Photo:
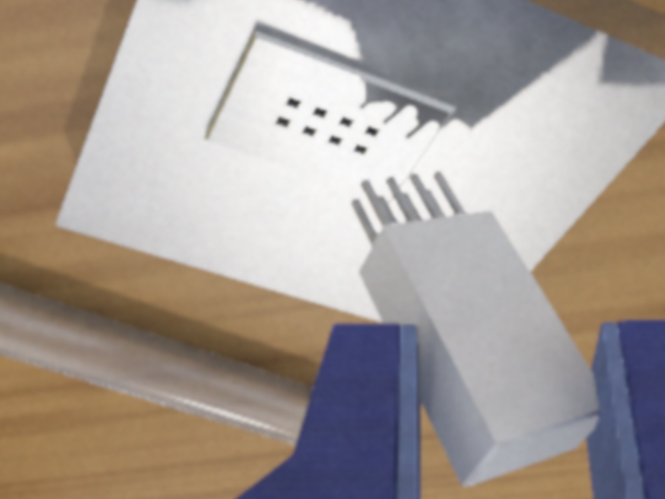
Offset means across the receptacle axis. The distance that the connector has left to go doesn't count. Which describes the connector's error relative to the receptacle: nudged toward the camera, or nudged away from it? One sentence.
It's nudged away from the camera.
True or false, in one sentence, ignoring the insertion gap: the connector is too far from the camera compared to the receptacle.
True, it is too far from the camera.
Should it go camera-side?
Yes.
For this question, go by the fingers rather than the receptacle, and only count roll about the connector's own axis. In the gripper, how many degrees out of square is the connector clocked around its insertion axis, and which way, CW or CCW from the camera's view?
25° CW
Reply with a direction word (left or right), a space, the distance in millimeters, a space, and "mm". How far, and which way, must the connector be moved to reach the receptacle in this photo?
left 6.5 mm
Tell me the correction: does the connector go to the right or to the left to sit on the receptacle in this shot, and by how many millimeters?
To the left, 6.5 millimeters
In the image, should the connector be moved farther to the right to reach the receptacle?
No
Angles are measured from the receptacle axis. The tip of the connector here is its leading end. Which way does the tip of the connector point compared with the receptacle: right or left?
Left
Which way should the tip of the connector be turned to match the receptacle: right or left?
Right
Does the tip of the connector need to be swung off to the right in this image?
Yes.
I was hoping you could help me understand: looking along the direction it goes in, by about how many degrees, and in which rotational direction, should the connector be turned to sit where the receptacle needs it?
4° clockwise
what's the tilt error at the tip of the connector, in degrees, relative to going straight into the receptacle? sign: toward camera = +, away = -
+7°
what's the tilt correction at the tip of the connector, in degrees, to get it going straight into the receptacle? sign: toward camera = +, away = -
-7°
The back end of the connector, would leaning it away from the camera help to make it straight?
No
